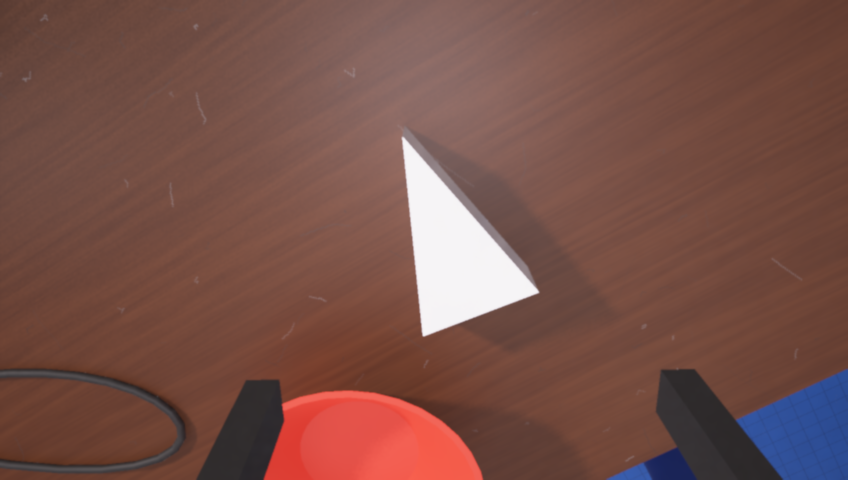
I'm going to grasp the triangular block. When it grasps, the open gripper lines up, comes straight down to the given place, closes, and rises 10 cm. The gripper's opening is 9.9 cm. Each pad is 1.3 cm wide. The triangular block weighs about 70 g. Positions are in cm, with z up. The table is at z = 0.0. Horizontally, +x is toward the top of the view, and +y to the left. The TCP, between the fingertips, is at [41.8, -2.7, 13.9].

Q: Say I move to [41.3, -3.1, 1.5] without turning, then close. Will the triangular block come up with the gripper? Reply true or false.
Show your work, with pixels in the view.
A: Open fingertips: [351, 249] and [563, 243]
Their height above the table: 1.5 cm
Way in: clear.
The fingers overlap it by 1.6 cm from their tips.
Width at the pads: 4.2 cm
Once gripped, the pads press on it about 20° from head-on.
Weight: about 70 g
Center of mass: [454, 247], 0.3 cm horizontally from the middle of where it's gripped
The pads can hold that.
Answer: true

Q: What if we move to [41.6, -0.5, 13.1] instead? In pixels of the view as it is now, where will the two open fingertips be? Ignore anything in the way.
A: [211, 385] and [565, 376]

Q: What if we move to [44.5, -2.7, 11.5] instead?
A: [294, 267] and [637, 258]

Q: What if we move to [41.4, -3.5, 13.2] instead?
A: [319, 390] and [672, 381]

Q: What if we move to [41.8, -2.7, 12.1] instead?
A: [297, 359] and [632, 350]

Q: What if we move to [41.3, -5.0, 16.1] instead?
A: [364, 466] and [785, 456]

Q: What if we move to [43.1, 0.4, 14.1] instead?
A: [157, 354] and [542, 344]

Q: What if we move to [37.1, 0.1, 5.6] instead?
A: [270, 376] and [503, 370]

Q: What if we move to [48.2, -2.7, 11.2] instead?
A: [286, 136] and [649, 126]
